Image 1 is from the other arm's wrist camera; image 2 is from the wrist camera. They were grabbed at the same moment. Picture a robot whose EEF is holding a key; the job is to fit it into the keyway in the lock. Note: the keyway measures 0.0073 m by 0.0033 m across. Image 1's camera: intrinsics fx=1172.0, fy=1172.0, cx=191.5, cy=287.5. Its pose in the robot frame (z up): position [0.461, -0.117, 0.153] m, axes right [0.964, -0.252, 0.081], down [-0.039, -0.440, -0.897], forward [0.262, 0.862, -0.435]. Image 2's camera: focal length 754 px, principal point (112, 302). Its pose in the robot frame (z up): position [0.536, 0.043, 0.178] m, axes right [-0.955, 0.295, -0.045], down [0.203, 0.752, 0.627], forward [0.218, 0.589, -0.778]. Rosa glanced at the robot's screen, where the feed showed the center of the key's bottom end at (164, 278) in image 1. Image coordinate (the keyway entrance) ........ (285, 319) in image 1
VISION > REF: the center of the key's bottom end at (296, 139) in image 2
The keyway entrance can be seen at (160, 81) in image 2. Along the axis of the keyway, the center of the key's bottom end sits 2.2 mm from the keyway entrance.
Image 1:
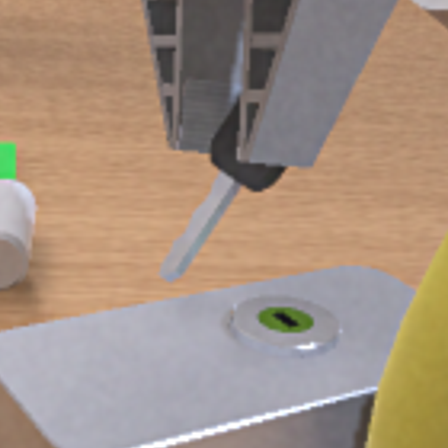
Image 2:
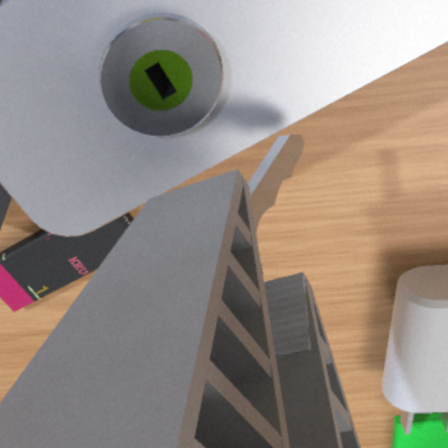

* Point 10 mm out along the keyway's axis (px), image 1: (290, 279)
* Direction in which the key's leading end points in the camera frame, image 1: [-0.56, 0.82, 0.11]
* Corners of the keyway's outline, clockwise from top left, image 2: (144, 70), (158, 61), (177, 91), (163, 99)
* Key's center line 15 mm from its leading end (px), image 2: (265, 187)
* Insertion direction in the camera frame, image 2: [0.04, -0.63, 0.78]
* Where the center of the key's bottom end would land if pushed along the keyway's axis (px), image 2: (295, 134)
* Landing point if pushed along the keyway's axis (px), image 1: (163, 286)
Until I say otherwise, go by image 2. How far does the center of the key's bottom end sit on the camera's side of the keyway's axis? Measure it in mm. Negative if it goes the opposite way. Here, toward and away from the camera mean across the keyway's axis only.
-17.8
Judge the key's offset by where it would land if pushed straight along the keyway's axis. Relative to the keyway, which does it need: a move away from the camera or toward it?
toward
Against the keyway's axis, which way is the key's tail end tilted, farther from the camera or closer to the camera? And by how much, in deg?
Farther, 10.5°
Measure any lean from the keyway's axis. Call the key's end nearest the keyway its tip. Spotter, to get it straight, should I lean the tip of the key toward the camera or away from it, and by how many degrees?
Away from the camera, 10.5°
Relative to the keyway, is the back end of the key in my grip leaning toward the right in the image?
No
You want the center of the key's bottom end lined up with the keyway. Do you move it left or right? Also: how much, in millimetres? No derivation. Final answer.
Left, 24.5 mm
